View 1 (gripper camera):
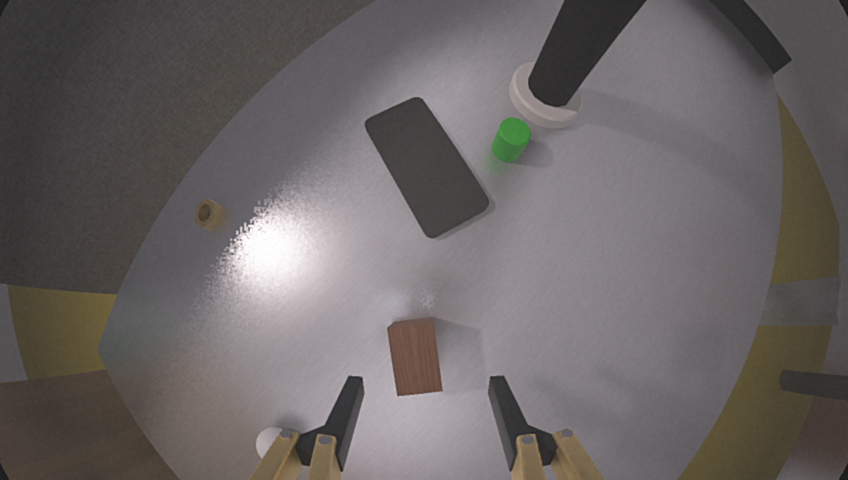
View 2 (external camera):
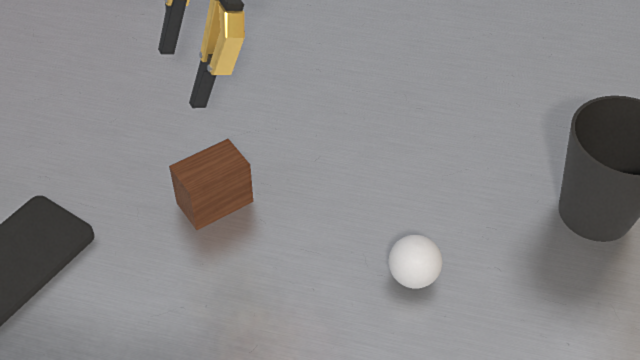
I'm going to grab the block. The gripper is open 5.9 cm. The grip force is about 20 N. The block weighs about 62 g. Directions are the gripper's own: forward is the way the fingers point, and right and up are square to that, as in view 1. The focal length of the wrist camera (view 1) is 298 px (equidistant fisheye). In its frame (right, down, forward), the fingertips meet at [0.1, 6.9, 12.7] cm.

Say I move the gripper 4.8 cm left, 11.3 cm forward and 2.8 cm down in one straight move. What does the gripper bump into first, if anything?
The block

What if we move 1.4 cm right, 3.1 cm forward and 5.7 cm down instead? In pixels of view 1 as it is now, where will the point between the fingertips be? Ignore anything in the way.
[448, 422]

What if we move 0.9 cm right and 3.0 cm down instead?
[444, 429]
